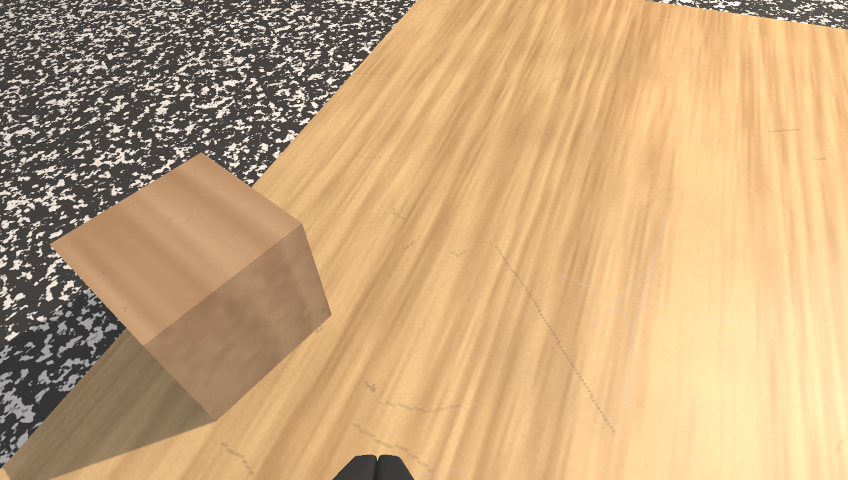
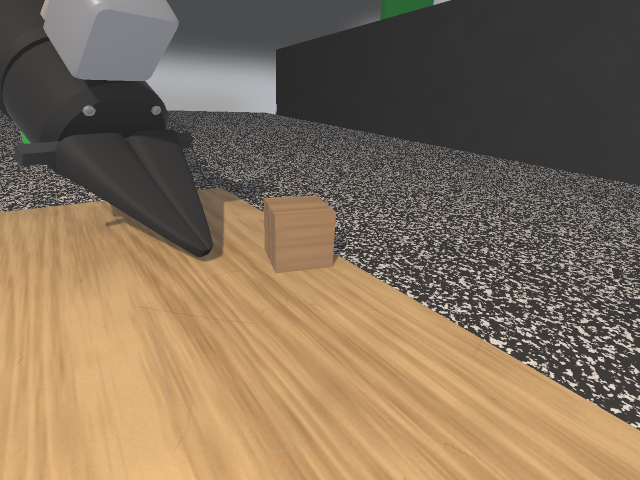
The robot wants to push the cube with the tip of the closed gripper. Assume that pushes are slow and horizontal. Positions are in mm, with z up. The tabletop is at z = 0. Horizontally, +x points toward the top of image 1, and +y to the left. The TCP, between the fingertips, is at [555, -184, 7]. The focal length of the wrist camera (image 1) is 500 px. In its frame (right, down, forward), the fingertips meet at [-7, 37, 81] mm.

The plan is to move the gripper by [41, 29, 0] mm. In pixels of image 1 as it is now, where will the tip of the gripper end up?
[256, 268]

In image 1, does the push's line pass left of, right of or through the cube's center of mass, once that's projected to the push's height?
Right of it

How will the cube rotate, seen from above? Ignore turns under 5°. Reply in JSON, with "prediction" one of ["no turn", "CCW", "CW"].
{"prediction": "CCW"}
